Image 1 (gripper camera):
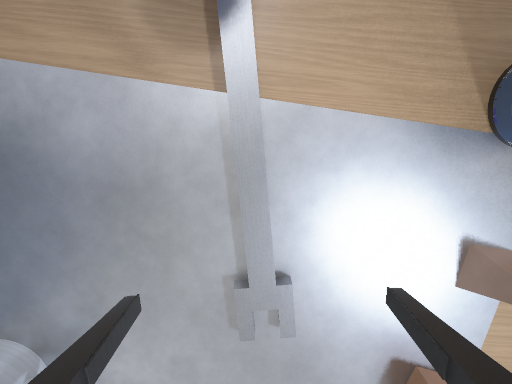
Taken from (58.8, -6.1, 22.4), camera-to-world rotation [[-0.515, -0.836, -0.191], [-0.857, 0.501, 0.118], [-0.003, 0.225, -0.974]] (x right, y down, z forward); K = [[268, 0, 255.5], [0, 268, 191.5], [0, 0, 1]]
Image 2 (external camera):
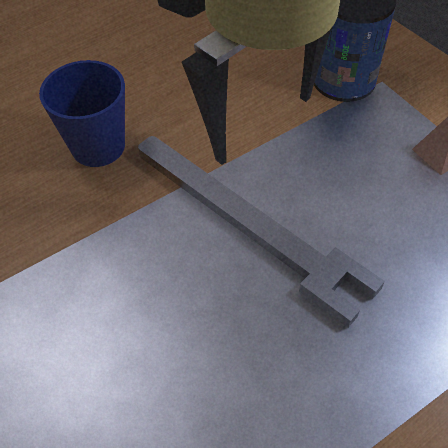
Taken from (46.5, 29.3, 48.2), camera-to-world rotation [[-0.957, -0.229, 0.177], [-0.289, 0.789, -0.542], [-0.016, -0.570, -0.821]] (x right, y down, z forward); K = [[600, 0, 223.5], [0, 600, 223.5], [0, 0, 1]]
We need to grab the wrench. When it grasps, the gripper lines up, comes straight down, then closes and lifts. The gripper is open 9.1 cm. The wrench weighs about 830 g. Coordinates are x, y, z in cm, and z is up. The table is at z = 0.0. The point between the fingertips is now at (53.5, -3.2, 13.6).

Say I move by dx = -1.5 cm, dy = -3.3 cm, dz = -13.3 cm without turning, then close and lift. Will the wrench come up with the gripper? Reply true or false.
false

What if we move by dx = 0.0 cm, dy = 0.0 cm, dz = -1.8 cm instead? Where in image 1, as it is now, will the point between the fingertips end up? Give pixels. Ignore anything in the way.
(261, 272)

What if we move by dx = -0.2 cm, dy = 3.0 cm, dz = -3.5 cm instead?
(213, 287)
